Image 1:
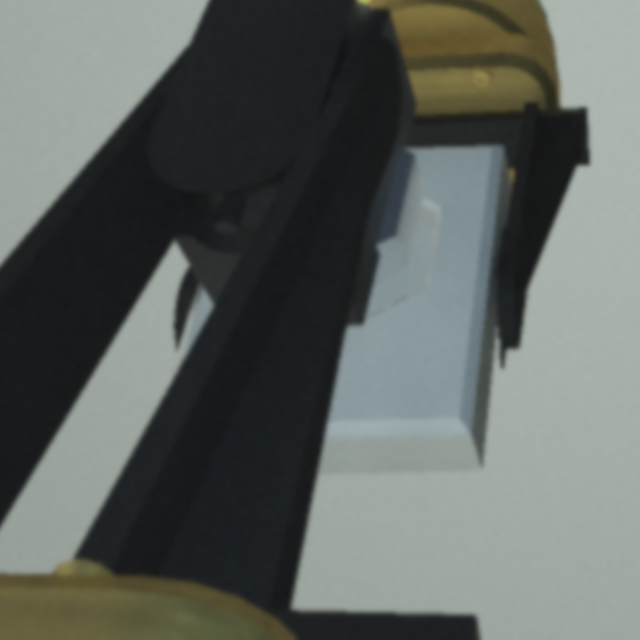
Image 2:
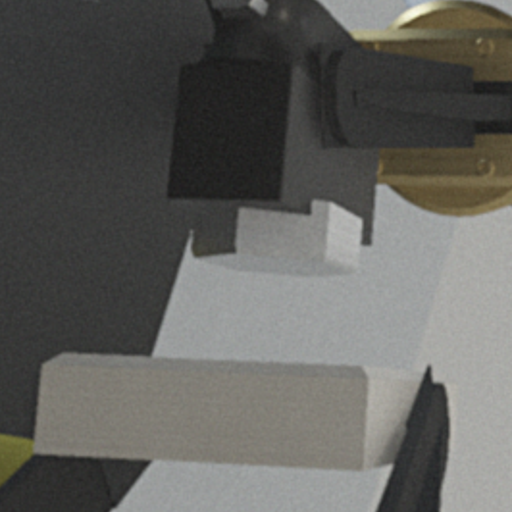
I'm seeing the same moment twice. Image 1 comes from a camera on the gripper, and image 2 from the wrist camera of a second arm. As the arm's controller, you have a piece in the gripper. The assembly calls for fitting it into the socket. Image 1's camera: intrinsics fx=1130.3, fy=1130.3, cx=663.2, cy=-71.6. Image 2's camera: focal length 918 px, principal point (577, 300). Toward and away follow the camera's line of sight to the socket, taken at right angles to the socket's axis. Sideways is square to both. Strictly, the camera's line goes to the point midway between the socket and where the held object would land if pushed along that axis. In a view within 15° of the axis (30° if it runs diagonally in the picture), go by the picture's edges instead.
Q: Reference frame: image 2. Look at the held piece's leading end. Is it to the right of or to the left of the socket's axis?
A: Right
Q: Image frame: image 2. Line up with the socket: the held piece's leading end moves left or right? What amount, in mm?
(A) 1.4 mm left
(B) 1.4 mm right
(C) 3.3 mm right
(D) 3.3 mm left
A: A
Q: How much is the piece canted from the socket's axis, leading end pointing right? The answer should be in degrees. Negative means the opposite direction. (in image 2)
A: -1
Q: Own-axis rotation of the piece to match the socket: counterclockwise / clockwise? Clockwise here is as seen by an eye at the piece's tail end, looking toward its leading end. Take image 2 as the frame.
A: Counterclockwise
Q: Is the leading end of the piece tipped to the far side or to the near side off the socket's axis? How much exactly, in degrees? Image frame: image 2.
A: Near side, 1°
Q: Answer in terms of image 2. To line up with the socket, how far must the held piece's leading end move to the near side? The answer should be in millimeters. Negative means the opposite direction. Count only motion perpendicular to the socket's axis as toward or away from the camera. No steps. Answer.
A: 9.1
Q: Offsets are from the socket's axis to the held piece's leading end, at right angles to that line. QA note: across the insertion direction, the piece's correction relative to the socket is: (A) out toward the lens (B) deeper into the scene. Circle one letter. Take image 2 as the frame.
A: A
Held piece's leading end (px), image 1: (339, 230)
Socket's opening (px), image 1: (357, 247)
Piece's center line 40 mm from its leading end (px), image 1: (277, 81)
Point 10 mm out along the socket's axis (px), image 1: (346, 217)
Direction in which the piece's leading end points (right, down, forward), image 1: [0.03, 0.73, 0.68]
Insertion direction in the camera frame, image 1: [0.03, 0.74, 0.67]
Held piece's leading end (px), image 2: (276, 266)
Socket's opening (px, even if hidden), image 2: (260, 363)
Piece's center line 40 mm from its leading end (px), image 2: (294, 68)
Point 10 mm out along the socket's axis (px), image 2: (265, 309)
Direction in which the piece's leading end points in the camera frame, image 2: [-0.05, 0.99, -0.12]
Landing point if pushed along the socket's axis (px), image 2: (268, 364)
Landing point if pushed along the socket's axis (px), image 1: (362, 290)
